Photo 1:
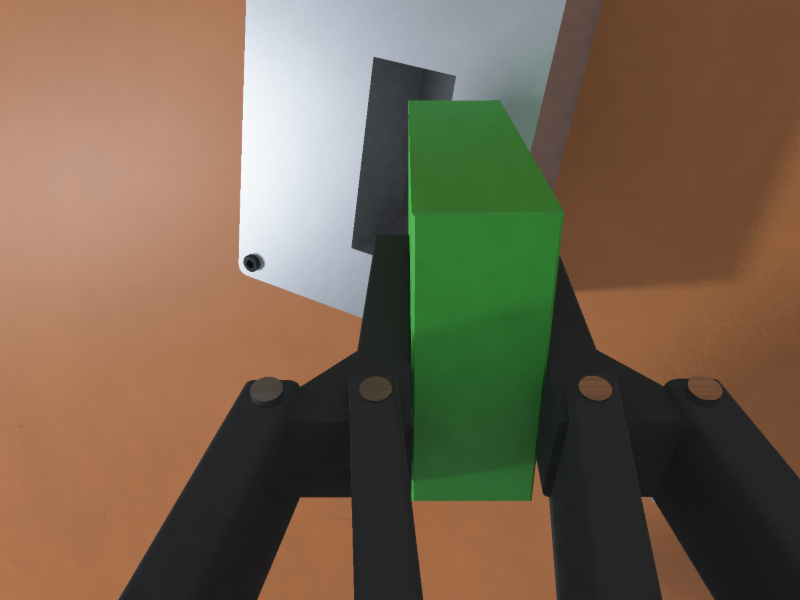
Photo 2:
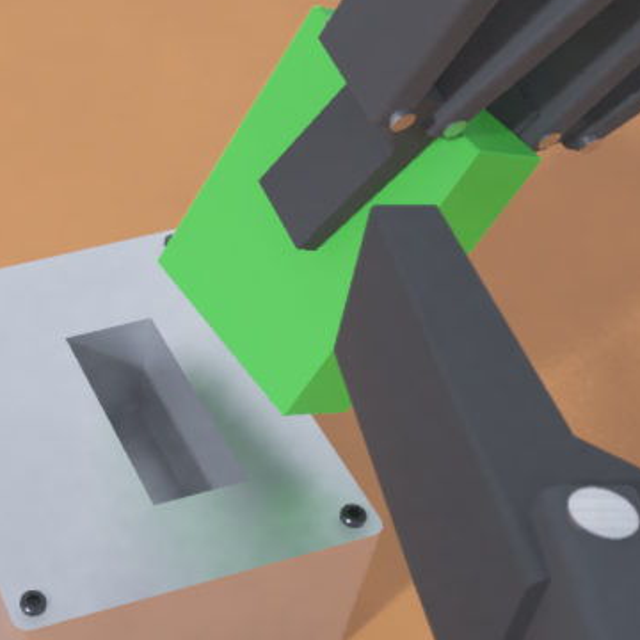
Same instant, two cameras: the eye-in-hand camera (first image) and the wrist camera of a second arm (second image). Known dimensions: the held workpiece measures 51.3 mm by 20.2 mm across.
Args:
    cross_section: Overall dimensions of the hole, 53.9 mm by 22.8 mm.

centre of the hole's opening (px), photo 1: x=399, y=169
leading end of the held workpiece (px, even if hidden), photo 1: x=450, y=209
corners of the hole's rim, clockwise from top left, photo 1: x=373, y=56, x=456, y=75, x=422, y=271, x=351, y=248
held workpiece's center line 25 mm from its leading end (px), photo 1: x=458, y=252
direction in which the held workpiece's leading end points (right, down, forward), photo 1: [0.00, -0.47, 0.88]
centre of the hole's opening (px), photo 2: x=152, y=405
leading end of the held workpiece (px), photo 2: x=247, y=335
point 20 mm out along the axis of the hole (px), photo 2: x=161, y=346
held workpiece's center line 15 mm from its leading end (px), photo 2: x=281, y=285
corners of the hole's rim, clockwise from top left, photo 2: x=65, y=338, x=151, y=317, x=248, y=480, x=153, y=505
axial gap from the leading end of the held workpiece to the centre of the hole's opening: 16.6 mm
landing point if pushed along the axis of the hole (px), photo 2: x=237, y=384
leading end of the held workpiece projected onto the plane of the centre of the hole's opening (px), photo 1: x=473, y=191
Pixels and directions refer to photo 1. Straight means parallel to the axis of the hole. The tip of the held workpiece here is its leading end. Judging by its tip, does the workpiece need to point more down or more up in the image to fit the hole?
down
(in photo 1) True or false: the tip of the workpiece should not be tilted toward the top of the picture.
True
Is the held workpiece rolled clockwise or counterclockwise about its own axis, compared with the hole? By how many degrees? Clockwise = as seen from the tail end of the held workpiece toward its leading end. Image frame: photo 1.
9° counterclockwise
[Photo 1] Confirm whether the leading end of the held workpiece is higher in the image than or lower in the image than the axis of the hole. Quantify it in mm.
3.4 mm lower
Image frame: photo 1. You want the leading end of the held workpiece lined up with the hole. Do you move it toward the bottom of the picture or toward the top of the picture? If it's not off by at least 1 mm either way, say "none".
up
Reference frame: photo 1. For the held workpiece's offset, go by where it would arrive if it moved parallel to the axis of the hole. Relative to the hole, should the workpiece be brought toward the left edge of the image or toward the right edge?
It should be brought toward the left edge.
